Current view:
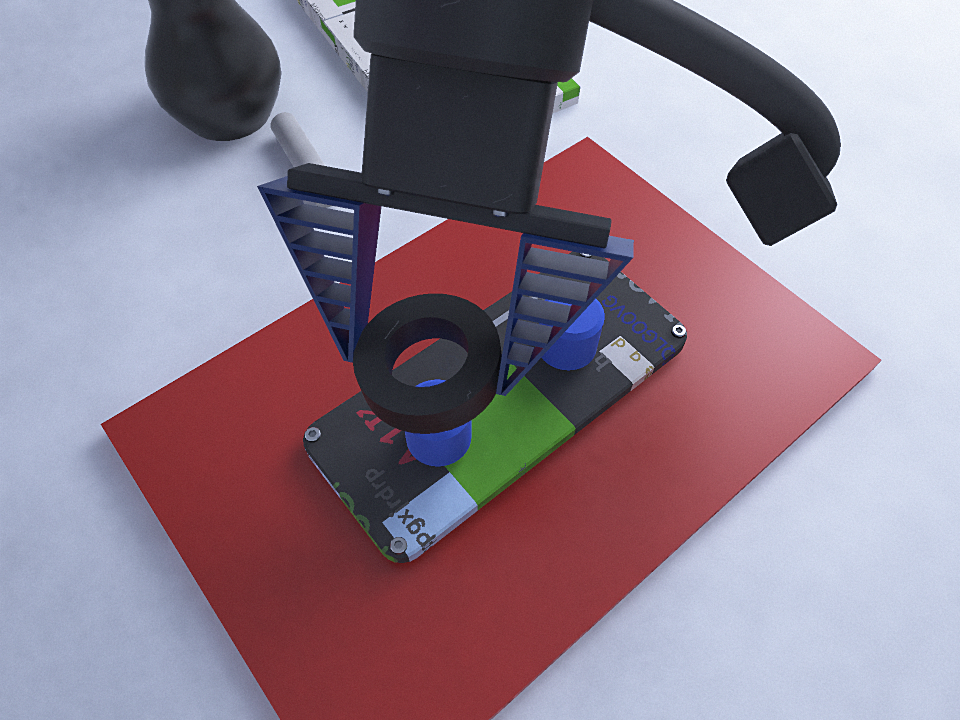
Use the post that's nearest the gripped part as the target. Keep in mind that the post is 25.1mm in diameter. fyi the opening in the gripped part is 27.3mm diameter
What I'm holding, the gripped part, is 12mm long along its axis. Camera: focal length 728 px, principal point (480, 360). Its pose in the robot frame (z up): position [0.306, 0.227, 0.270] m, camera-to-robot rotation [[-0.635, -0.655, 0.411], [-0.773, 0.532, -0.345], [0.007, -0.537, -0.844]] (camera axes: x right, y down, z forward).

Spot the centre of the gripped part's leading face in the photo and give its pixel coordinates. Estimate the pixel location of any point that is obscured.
(432, 371)
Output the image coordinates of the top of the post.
(436, 406)
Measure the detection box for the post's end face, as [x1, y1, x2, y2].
[406, 381, 465, 433]
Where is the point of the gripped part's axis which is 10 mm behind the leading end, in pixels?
(427, 354)
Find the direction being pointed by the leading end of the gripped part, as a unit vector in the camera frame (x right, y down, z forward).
[0.10, 0.57, 0.82]
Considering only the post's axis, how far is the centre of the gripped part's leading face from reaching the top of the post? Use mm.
21.4 mm
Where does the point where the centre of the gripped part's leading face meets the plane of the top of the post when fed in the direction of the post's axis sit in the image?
(434, 402)
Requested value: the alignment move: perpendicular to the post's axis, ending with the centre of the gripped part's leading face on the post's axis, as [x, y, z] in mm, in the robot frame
[-1.6, 0.7, 0.0]
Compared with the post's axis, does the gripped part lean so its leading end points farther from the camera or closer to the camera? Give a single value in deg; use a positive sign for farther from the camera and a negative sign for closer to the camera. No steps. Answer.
-2.9
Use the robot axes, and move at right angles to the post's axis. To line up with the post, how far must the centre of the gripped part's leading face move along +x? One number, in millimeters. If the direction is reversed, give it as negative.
-1.6
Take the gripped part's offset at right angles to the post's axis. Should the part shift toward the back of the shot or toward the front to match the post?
Toward the front
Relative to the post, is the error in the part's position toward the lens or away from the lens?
Away from the lens
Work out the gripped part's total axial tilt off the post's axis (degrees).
6.7 degrees
